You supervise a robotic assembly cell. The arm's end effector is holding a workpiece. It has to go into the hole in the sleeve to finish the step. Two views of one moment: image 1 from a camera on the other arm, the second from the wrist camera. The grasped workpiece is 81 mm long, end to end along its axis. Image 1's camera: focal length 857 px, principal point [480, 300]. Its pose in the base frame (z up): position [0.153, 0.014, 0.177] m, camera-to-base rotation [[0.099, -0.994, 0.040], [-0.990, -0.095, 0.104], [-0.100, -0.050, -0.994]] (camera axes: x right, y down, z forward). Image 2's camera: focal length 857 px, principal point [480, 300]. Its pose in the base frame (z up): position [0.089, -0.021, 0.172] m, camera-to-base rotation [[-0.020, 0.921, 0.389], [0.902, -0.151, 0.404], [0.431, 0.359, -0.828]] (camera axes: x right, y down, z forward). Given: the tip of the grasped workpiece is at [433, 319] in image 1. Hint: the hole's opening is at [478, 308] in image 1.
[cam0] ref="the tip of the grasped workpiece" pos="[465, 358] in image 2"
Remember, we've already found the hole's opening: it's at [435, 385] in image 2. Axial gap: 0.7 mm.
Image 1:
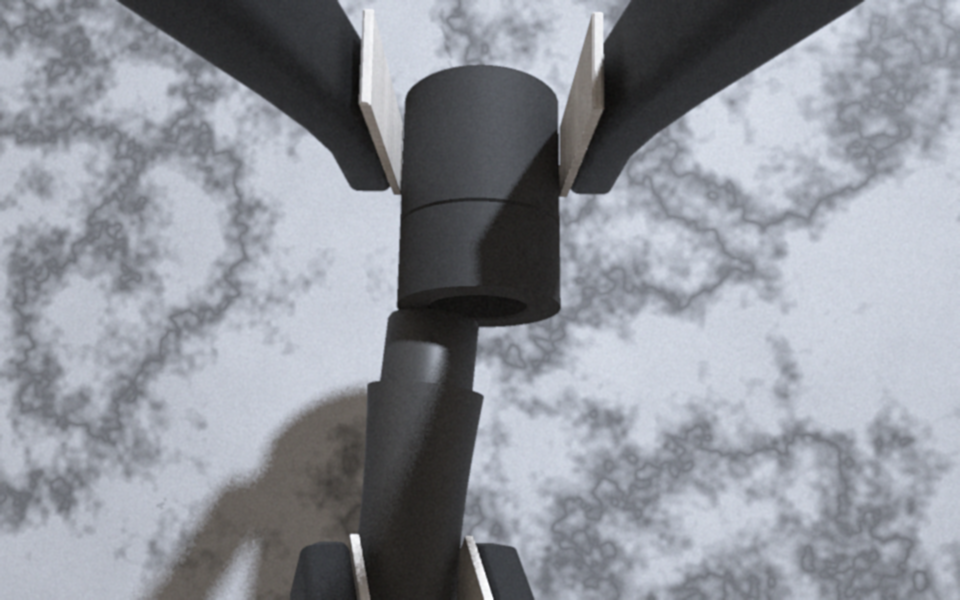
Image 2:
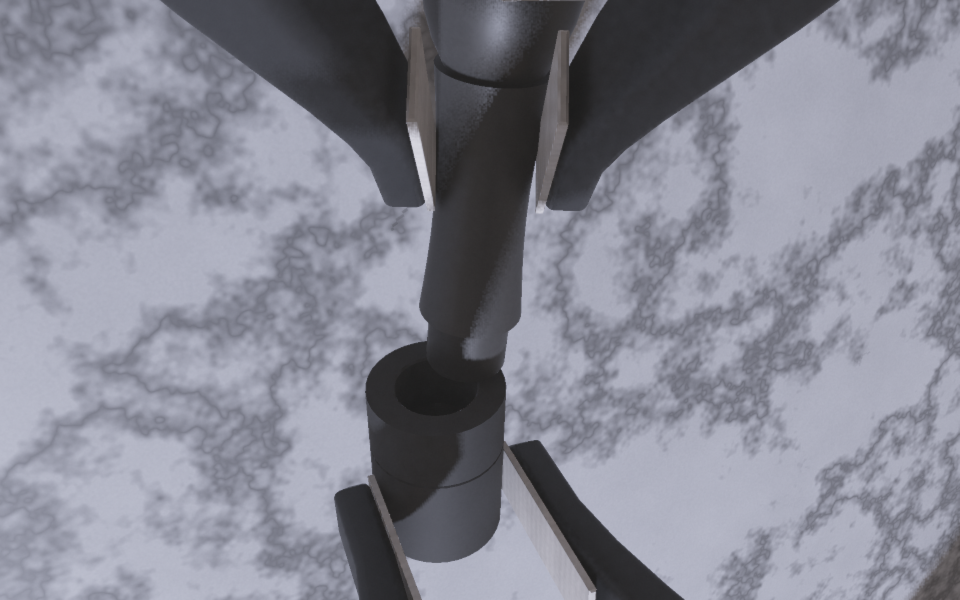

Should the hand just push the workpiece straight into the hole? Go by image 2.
Not yet. Tilt the workpiece's back end 4 degrees left, pivoting on its tip. Shift the workpiece 0.0048 m left and 0.0058 m toward the camera. Then guide it straight in.
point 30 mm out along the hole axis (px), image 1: [475, 532]
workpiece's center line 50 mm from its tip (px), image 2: [494, 66]
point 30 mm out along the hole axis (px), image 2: [432, 227]
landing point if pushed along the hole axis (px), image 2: [465, 361]
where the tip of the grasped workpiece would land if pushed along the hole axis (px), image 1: [433, 315]
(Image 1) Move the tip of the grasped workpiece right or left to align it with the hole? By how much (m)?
right, 0.0063 m
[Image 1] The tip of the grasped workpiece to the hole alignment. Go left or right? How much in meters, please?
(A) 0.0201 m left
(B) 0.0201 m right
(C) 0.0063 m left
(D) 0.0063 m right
D
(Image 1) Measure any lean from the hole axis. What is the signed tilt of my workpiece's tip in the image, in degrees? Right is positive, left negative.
5°
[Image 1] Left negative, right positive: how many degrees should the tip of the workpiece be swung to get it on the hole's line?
-5°
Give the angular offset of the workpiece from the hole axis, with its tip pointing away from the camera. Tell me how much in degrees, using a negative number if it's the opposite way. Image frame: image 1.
-1
